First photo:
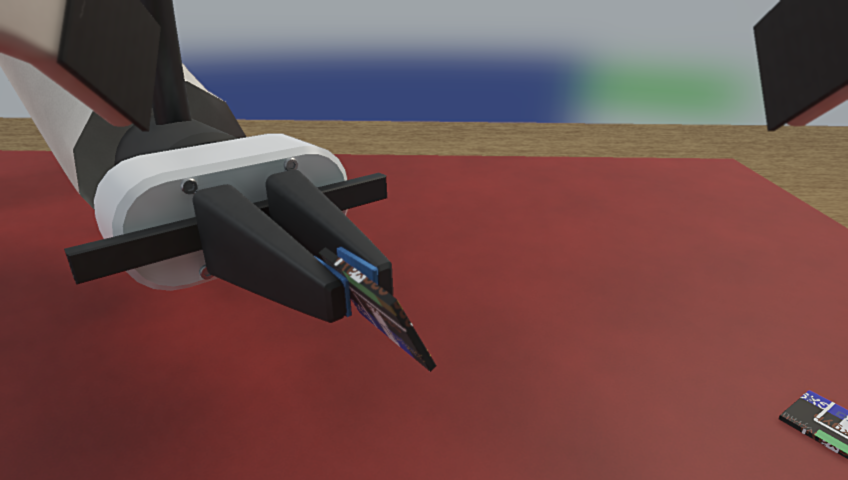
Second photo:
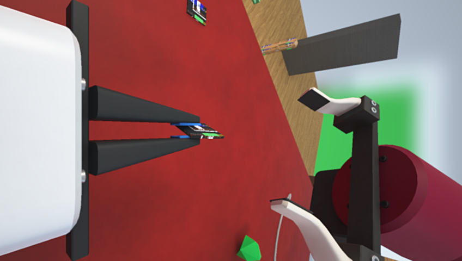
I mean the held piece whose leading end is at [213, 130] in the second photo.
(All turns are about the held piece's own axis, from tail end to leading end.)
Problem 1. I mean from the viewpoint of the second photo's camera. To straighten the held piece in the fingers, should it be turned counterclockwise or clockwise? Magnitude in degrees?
Counterclockwise, 25°
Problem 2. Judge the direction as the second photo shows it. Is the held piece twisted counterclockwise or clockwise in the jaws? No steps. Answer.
Clockwise
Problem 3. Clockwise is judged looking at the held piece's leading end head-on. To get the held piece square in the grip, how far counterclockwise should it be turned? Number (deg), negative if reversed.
-25
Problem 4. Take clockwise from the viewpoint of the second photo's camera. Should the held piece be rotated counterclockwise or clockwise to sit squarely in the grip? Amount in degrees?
Counterclockwise, 25°
